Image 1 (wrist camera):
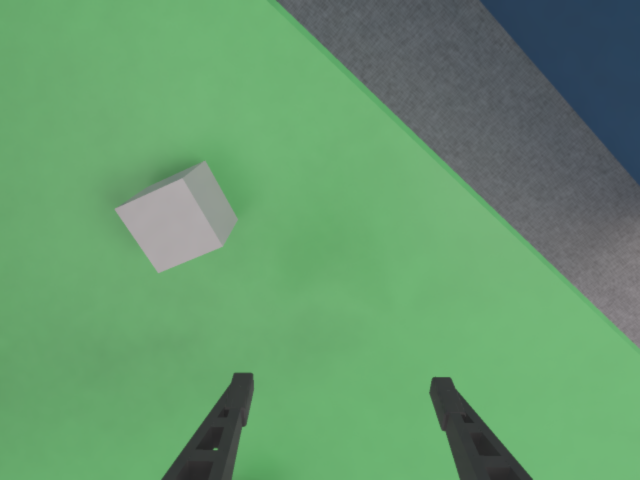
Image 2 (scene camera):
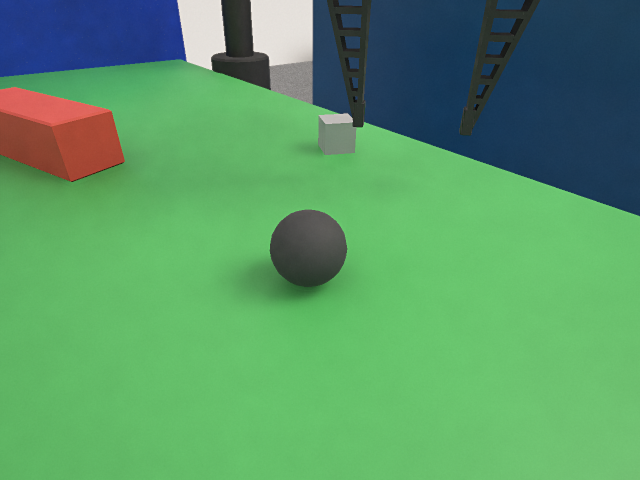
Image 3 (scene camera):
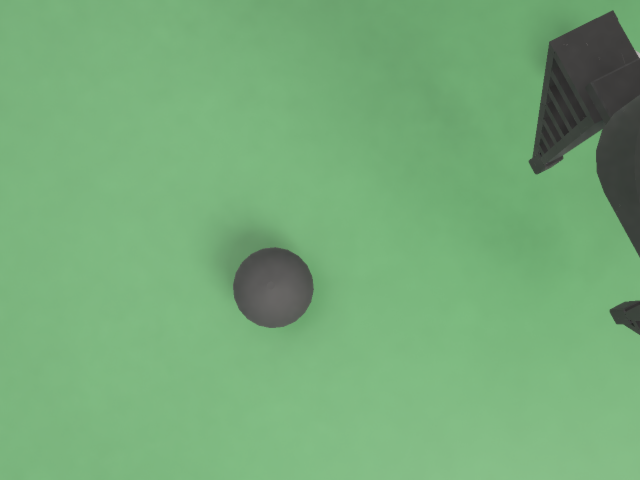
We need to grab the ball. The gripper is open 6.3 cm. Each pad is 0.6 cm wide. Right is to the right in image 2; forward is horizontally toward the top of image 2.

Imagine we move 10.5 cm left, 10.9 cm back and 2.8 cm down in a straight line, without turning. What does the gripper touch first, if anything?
The ball
